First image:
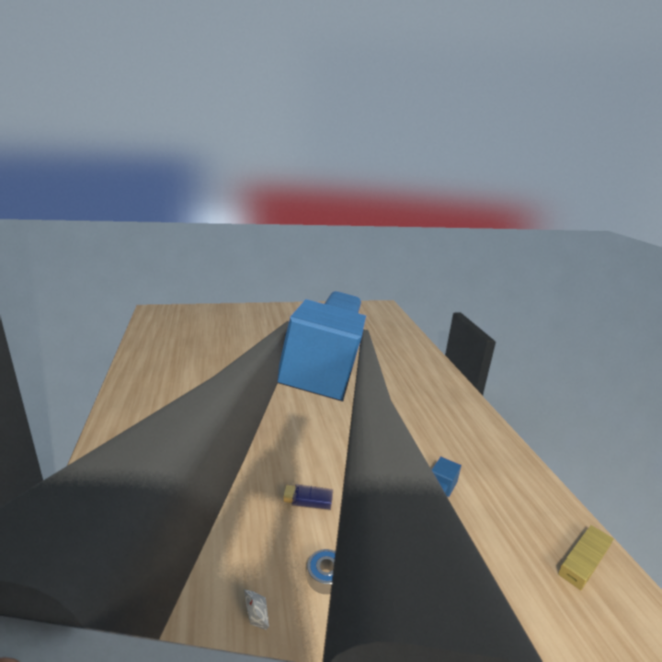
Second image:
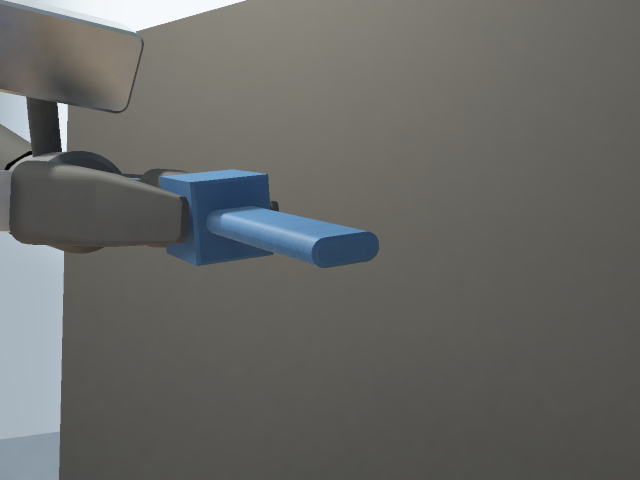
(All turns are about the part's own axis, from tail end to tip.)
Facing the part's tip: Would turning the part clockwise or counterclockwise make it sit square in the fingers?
Clockwise
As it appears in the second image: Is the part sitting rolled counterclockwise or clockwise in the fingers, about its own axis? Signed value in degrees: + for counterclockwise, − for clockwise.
9
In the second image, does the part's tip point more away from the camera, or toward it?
Toward
